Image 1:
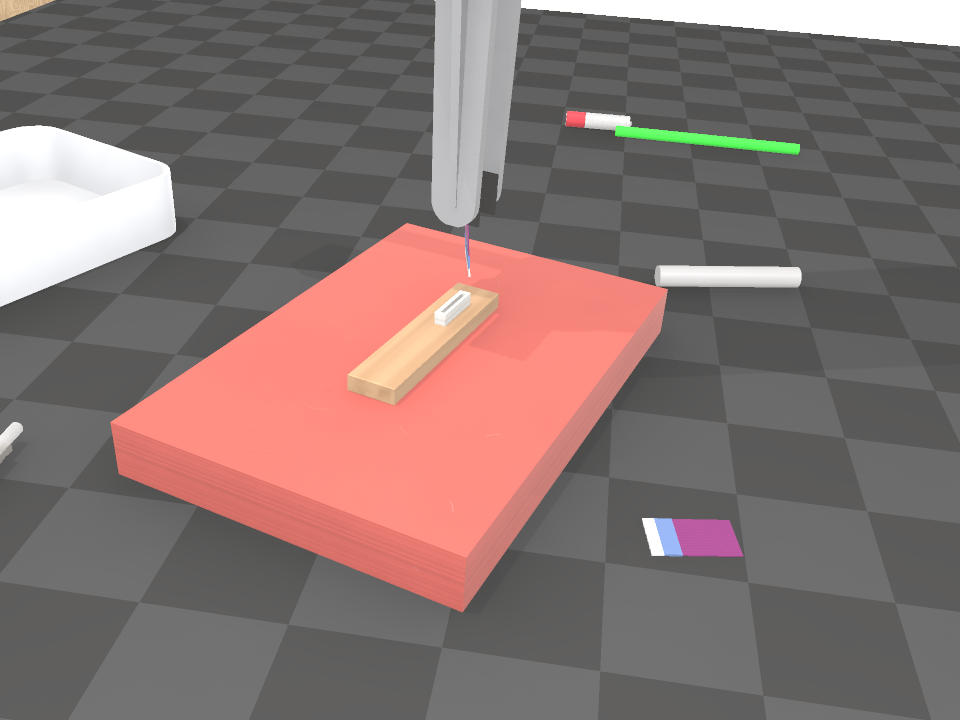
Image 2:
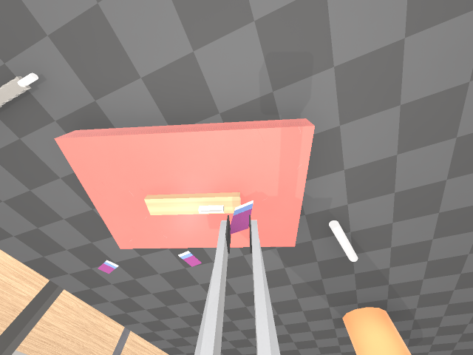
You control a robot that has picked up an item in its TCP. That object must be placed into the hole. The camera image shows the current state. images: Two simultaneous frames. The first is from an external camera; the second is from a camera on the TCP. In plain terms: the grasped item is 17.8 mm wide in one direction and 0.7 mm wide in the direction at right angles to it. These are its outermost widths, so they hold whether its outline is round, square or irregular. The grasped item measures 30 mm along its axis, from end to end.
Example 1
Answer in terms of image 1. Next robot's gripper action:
Tilt the item's tail end 4° to the right and 8° further from the camera, pivoting on its tip. Roll it 31° clockwise, as seen from its tail end. Move the item 5.1 mm to the left and 30.1 mm nearer to the camera. Then push it straight in.

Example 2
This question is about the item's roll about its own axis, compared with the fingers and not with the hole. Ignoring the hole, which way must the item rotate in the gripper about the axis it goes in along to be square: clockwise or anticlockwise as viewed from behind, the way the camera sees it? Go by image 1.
clockwise

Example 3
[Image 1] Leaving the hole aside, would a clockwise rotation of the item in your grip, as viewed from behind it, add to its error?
No
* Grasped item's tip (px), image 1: (467, 264)
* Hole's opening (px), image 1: (453, 302)
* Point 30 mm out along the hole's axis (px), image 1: (456, 231)
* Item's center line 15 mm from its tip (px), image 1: (466, 233)
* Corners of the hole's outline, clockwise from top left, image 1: (440, 311), (462, 292), (465, 293), (443, 312)
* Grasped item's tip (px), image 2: (244, 204)
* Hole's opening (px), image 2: (210, 211)
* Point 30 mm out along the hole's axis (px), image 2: (204, 238)
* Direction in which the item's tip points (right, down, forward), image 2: [0.19, -0.52, 0.83]
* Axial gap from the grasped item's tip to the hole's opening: 2.1 mm
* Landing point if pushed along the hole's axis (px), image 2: (244, 202)
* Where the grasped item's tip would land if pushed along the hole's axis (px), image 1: (467, 269)

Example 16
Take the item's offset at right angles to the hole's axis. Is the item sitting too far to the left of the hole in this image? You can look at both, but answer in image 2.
No
